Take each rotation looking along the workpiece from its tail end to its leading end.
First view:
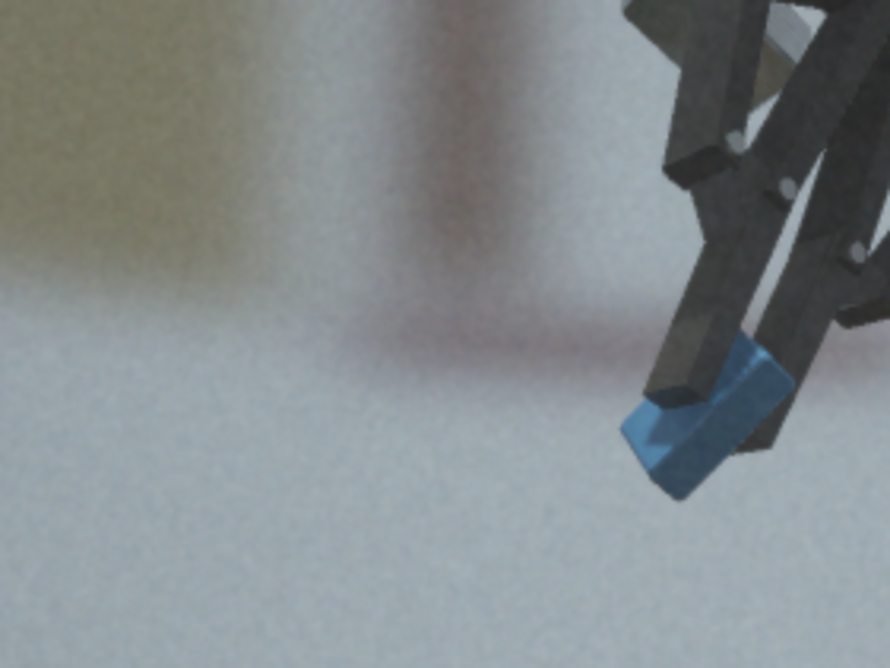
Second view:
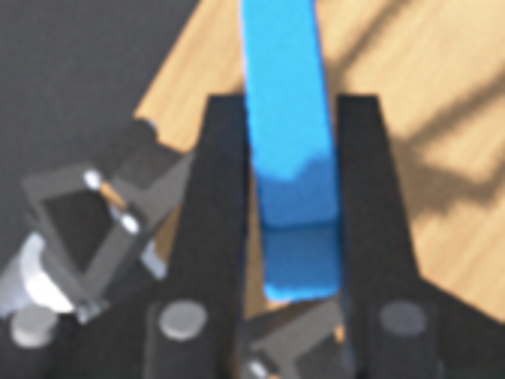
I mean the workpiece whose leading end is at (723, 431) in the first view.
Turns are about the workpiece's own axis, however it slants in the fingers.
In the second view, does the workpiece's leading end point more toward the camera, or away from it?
Away
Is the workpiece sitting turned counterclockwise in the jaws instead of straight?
Yes
